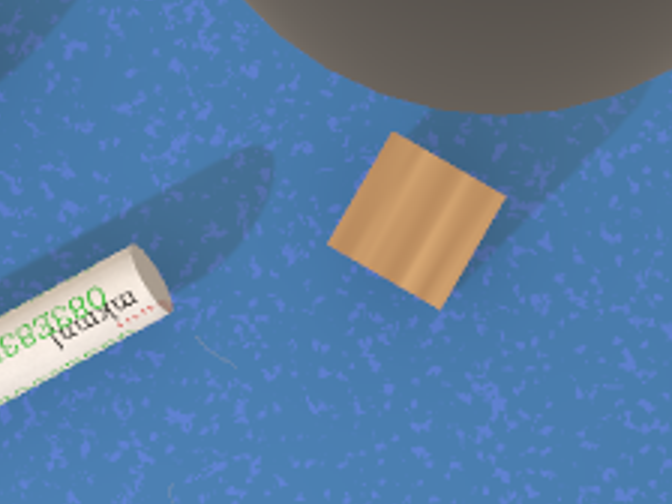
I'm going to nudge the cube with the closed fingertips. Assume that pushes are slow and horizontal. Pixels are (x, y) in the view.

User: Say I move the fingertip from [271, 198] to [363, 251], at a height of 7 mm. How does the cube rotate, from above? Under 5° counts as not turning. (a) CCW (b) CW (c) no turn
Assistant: a

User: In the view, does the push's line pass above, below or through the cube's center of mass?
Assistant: Below it

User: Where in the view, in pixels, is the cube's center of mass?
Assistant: [418, 222]

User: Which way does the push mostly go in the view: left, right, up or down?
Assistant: right
